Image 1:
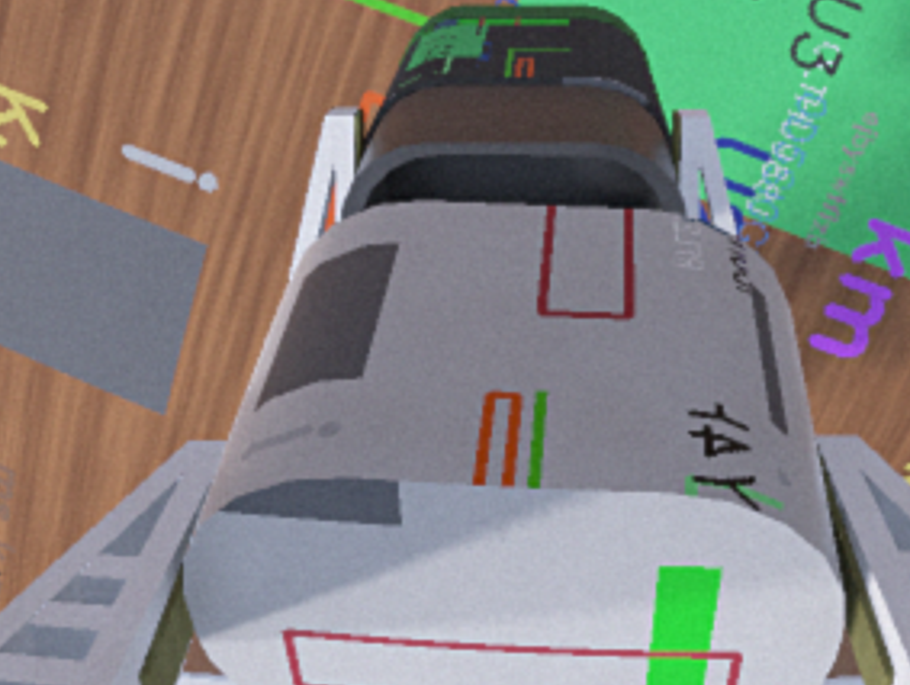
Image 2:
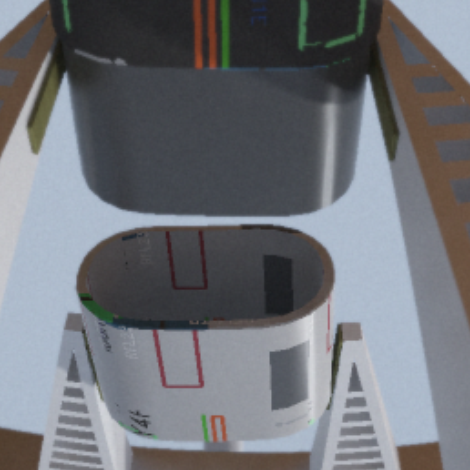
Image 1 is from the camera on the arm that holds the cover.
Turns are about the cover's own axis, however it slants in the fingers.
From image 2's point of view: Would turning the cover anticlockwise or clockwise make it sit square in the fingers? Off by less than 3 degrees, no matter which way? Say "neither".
neither
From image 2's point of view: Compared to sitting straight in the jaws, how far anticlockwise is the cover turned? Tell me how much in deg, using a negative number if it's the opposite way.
2
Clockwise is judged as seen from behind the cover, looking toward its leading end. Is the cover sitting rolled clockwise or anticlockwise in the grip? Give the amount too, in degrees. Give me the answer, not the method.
clockwise, 2 degrees
